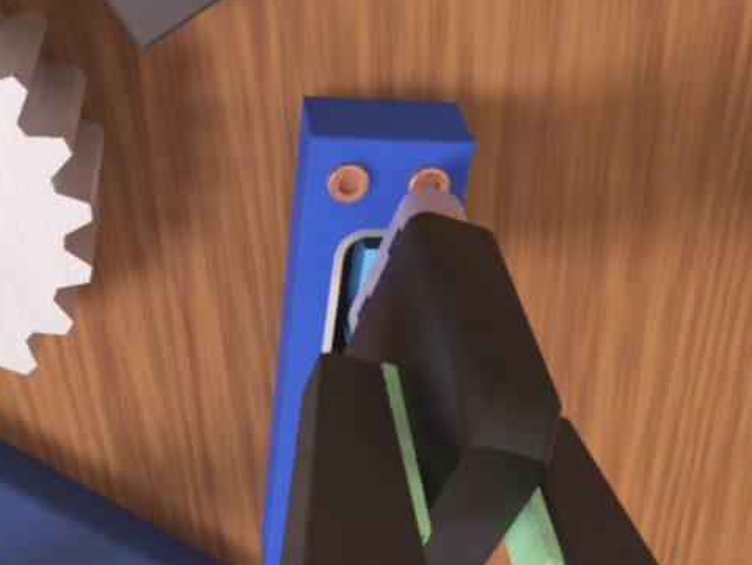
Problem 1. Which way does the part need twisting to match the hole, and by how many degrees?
Counterclockwise, 15°
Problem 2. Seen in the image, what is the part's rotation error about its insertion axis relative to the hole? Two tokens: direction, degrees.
clockwise 15
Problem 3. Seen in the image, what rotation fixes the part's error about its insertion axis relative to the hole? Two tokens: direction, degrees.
anticlockwise 15
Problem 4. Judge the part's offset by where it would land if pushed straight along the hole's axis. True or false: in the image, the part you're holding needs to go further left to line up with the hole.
True
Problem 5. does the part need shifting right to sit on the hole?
no
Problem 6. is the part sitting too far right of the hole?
yes
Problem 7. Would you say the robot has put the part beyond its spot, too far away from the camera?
No
